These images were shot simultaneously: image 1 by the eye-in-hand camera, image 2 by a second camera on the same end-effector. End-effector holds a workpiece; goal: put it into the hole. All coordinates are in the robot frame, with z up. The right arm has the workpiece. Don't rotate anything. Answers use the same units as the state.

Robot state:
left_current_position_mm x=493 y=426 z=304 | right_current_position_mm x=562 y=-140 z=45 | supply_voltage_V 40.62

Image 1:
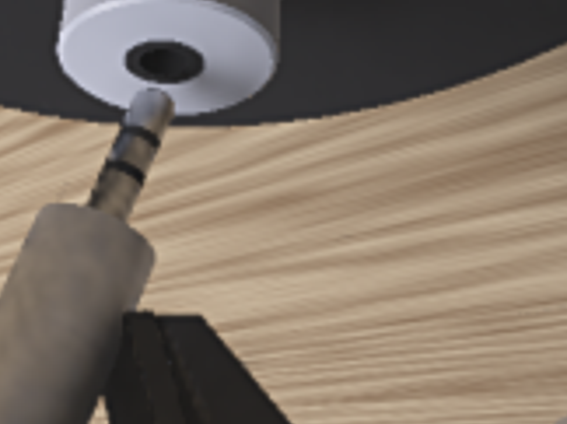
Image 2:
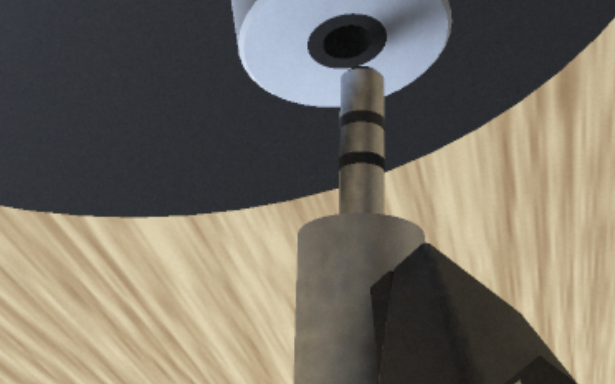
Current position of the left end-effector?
x=493 y=426 z=304

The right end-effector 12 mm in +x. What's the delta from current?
x=12 y=0 z=0

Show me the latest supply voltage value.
40.62 V

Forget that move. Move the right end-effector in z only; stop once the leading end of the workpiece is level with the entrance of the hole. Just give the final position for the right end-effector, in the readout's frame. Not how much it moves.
x=562 y=-140 z=42
